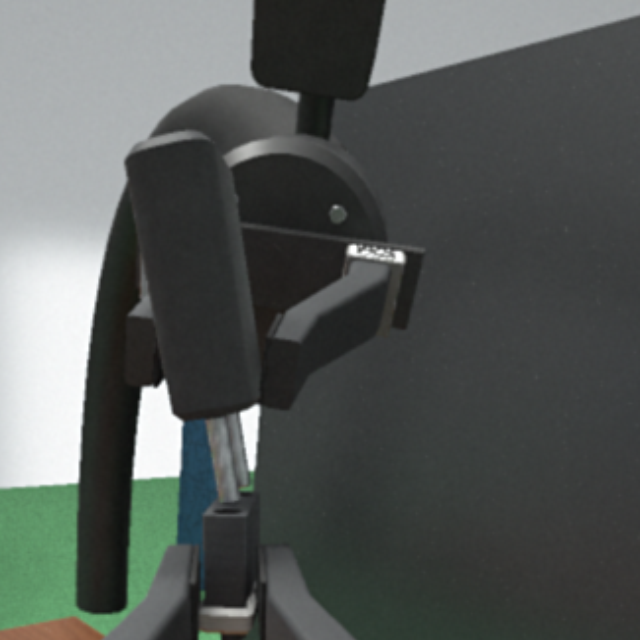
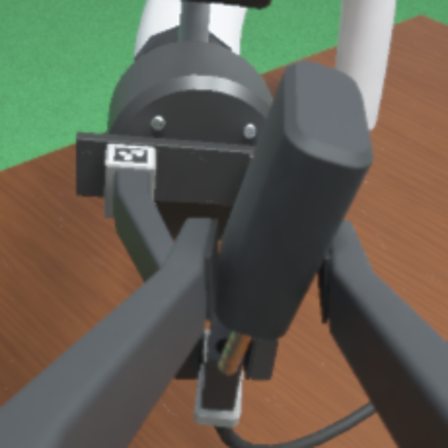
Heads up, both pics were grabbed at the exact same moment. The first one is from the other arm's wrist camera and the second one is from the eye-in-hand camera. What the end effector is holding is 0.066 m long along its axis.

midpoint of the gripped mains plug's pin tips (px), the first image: (236, 494)
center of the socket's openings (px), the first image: (233, 502)
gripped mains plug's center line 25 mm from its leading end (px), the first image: (217, 376)
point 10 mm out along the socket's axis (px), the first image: (234, 454)
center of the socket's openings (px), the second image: (229, 318)
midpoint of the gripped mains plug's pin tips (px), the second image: (229, 338)
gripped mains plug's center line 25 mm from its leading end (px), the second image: (261, 262)
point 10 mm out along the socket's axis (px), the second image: (233, 289)
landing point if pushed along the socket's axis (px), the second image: (228, 339)
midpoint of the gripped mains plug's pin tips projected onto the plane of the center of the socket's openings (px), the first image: (236, 496)
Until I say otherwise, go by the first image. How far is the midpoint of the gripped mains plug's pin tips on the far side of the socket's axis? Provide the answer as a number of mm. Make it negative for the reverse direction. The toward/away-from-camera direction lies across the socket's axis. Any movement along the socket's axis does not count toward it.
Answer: 7
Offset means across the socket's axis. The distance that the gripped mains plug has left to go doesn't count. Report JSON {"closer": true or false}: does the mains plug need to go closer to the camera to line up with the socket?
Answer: {"closer": true}
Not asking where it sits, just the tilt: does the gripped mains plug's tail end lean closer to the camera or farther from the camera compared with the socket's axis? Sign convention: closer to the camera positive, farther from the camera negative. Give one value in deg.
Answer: -1
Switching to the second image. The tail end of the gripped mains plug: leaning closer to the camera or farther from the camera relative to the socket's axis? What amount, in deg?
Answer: 1 degree farther
